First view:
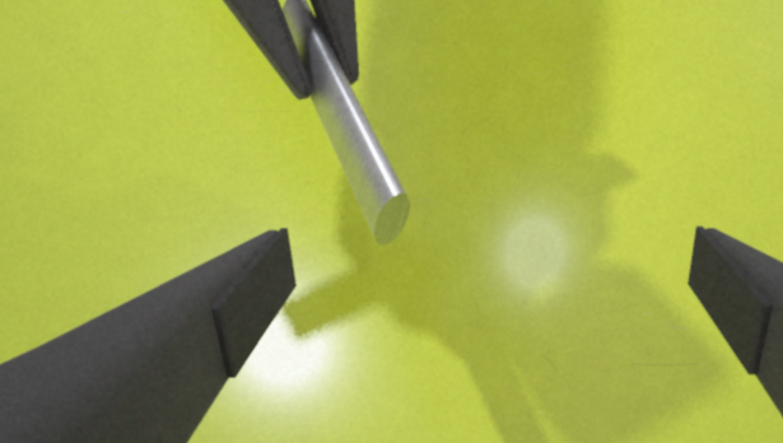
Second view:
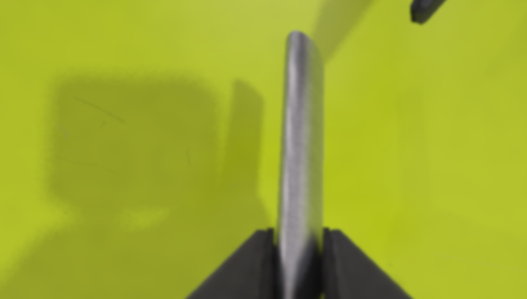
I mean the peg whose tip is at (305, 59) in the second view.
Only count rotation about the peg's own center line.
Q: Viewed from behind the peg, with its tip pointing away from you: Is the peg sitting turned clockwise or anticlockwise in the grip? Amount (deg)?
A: 15° anticlockwise

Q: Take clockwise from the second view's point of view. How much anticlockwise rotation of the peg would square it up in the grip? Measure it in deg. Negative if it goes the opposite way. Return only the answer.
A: -15
